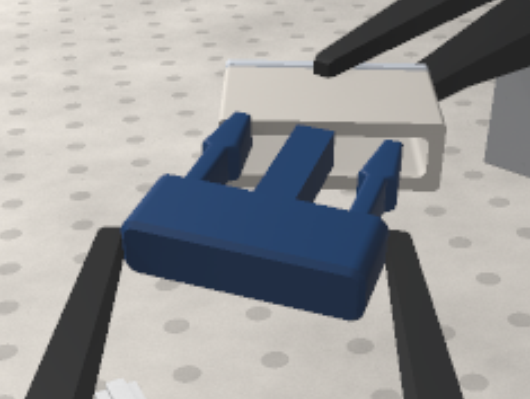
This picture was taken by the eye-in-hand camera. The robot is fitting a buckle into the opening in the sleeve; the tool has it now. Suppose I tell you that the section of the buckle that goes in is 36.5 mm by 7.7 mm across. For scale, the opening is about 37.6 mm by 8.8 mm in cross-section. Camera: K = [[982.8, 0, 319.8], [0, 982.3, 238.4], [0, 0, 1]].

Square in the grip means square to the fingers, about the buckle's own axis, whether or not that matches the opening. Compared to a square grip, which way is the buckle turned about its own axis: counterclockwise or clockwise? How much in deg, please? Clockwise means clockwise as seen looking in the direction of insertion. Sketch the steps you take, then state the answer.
Across its leading end, its midline runs from (233, 128) to (401, 160)
Square in the fingers, that would run from (233, 127) to (401, 161)
So it's rolled about 1° counterclockwise
Final answer: 1° counterclockwise
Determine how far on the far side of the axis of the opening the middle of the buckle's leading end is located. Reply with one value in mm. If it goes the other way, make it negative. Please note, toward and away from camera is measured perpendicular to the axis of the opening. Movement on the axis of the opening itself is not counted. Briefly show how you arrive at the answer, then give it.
Leading end at (316, 144), opening at (331, 156)
Gap along the axis ≈ 5.7 mm
Pushed straight in, it lands at (315, 130)
Its miss has a component of 27.2 px closer to the camera
Scale that way ≈ 4.61 px/mm
Offset = 27.2 / 4.61 = 5.9 mm
Final answer: -5.9
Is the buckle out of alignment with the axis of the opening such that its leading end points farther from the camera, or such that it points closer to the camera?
closer
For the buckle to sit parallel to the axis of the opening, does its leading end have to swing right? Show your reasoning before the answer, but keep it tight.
Leading end at (316, 144)
30 mm back along its center line: (260, 236)
If it were straight, that would be at (321, 230)
The difference has a component of 61.1 px left
At about 6.16 px/mm, that's 61.1 / 6.16 = 9.9 mm
Its rear end leans asin(9.9 / 30) = 19° that way, so its leading end points right
Final answer: no
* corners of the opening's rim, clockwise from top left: (234, 134), (429, 138), (425, 177), (235, 174)
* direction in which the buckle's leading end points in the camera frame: [0.30, -0.57, 0.76]
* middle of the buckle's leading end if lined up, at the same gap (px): (332, 170)
